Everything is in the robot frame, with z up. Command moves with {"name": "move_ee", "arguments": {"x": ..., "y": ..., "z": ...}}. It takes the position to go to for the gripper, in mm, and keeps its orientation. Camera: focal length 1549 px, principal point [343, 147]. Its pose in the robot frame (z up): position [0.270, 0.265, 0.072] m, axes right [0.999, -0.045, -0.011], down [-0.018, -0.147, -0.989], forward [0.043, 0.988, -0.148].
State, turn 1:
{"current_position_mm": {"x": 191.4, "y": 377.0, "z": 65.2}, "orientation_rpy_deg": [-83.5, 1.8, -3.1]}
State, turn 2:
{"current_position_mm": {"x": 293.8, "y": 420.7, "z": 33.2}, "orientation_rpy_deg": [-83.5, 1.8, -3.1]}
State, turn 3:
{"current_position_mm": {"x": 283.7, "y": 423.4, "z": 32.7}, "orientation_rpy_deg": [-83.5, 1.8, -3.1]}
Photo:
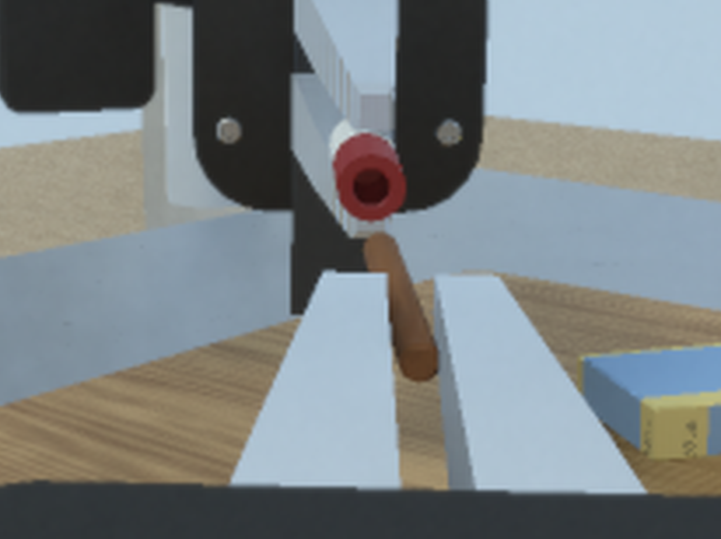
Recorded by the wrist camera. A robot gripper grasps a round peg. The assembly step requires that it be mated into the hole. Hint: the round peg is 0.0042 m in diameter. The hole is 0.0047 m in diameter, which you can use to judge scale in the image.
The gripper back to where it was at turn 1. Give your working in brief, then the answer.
Now at {"x": 283.7, "y": 423.4, "z": 32.7}
Move by {"x": -92.3, "y": -46.4, "z": 32.5}
x: 283.7 - 92.3 = 191.4
y: 423.4 - 46.4 = 377.0
z: 32.7 + 32.5 = 65.2
Final answer: {"name": "move_ee", "arguments": {"x": 191.4, "y": 377.0, "z": 65.2}}
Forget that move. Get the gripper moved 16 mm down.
{"name": "move_ee", "arguments": {"x": 283.7, "y": 423.4, "z": 16.7}}
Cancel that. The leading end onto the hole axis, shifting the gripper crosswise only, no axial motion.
{"name": "move_ee", "arguments": {"x": 283.5, "y": 423.1, "z": 36.6}}
